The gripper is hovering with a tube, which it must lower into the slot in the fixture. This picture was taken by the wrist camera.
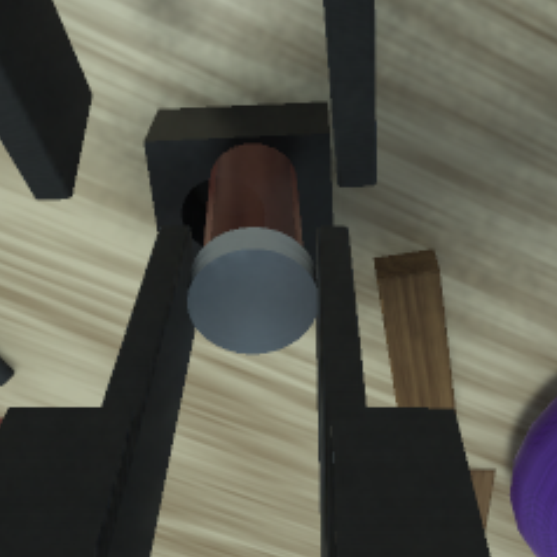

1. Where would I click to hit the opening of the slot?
(223, 215)
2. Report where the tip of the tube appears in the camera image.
(253, 180)
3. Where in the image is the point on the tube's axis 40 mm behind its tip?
(253, 283)
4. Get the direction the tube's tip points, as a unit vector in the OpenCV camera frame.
[-0.06, -0.53, 0.84]
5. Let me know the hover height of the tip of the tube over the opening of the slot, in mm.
10 mm
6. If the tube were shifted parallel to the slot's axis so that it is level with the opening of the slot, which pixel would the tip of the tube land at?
(255, 163)
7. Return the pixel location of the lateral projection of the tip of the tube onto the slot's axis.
(219, 234)
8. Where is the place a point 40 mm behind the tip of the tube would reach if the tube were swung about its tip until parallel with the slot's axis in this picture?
(241, 272)
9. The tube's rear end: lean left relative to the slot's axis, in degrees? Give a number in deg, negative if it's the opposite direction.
-4
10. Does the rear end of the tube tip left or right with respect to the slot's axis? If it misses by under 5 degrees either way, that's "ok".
ok
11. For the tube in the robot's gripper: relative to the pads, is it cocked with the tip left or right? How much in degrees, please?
left, 3 degrees
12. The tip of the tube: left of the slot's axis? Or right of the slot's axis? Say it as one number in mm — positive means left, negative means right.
-6
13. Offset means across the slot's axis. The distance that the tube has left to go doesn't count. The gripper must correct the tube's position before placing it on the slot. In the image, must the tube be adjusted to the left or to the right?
To the left
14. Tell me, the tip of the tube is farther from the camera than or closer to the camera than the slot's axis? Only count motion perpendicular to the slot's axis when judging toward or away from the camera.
closer
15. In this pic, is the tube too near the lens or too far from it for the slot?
Too near
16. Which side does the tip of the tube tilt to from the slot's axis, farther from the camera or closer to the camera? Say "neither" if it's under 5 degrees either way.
neither
